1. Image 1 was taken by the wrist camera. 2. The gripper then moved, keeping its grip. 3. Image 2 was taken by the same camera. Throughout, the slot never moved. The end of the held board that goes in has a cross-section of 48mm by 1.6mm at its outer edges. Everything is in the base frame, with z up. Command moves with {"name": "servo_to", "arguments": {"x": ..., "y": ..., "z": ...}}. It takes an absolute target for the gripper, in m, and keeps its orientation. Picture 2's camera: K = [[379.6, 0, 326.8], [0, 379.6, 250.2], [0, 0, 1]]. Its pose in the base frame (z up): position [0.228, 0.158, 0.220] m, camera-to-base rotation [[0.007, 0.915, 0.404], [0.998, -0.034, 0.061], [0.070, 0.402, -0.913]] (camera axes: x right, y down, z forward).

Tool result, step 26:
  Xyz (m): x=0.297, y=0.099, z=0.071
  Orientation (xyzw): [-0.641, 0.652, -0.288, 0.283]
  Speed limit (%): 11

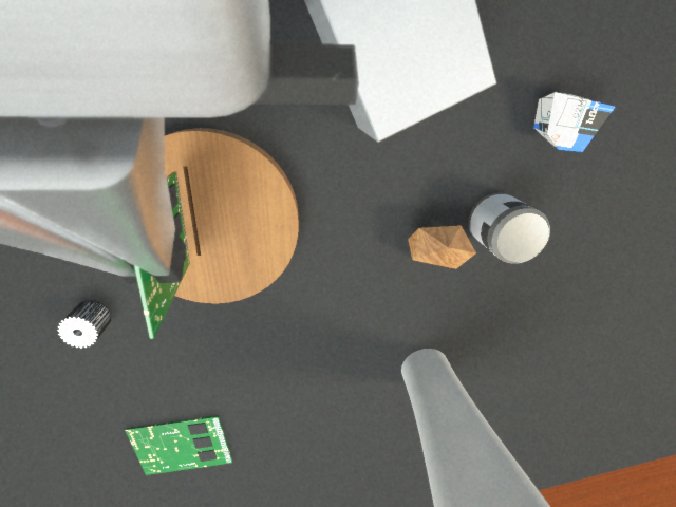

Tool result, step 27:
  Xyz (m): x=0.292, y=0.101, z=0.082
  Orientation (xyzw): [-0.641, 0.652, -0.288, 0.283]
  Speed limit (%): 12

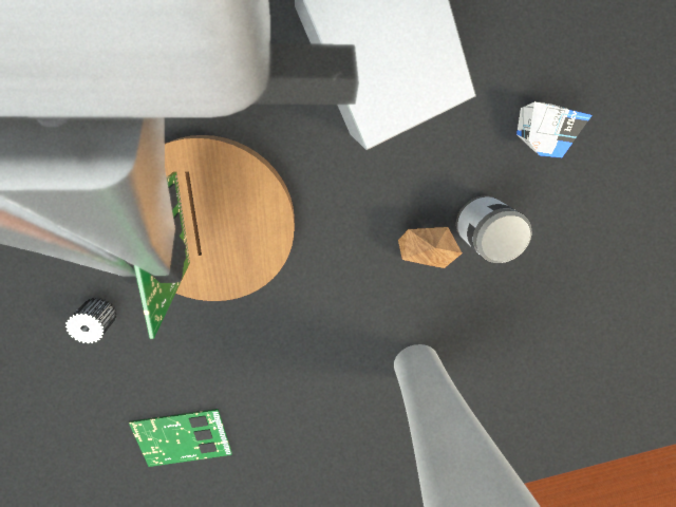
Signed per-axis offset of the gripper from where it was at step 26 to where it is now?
x=-0.005, y=0.002, z=0.011

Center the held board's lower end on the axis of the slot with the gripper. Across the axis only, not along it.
{"name": "servo_to", "arguments": {"x": 0.296, "y": 0.101, "z": 0.082}}
